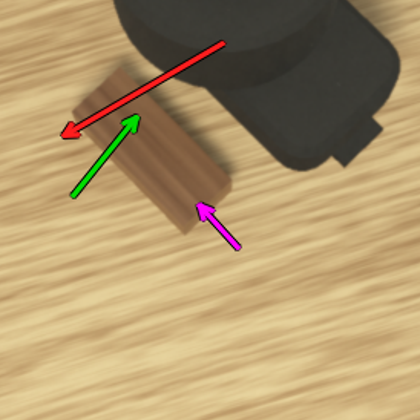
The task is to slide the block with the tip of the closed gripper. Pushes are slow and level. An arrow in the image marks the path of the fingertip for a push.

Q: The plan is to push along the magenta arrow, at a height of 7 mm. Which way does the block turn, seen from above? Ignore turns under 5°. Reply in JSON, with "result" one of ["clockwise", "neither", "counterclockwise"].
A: {"result": "neither"}
